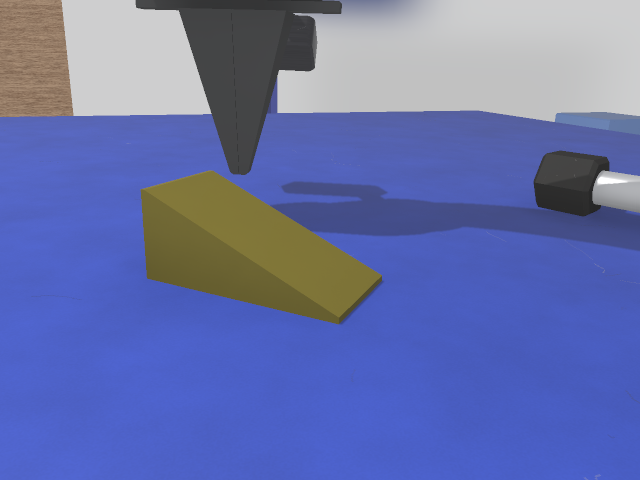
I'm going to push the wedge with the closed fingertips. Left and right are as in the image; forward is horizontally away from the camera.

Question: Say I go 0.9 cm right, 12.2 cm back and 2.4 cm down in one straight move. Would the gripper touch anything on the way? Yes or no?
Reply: Yes
